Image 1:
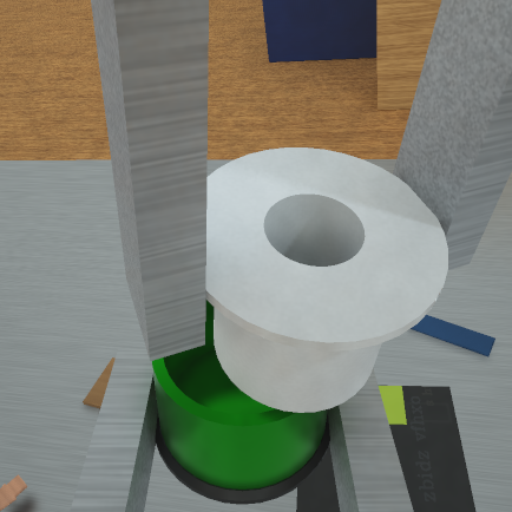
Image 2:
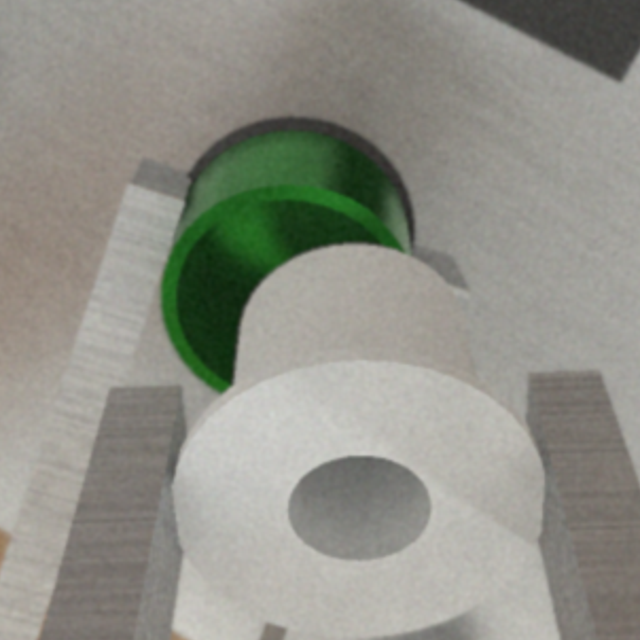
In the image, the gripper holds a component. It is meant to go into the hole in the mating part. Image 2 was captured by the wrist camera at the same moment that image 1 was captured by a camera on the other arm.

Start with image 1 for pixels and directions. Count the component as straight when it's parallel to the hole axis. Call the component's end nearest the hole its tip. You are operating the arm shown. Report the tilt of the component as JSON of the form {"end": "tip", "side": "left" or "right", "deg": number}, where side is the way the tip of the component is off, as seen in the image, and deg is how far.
{"end": "tip", "side": "left", "deg": 3.0}
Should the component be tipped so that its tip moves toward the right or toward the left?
Its tip should move toward the right.
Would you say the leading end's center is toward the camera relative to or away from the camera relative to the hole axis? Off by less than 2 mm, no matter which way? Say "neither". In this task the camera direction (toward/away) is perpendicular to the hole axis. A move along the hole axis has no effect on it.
neither
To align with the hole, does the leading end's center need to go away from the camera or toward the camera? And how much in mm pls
0.1 mm away
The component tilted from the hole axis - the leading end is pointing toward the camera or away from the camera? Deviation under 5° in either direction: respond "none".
Away
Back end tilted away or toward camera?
toward
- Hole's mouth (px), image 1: x=243, y=342
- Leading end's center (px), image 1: x=294, y=334
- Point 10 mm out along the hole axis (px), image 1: x=243, y=306
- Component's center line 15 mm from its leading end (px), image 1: x=303, y=284
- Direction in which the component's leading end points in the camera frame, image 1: [-0.06, 0.77, 0.64]
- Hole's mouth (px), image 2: x=288, y=302
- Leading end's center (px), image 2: x=353, y=339
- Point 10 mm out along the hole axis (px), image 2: x=285, y=342
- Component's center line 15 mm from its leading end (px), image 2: x=356, y=418
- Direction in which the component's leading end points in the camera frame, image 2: [-0.02, -0.41, 0.91]
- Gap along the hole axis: 3.1 mm
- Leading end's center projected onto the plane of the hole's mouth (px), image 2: x=353, y=327
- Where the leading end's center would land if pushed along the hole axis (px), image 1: x=293, y=345
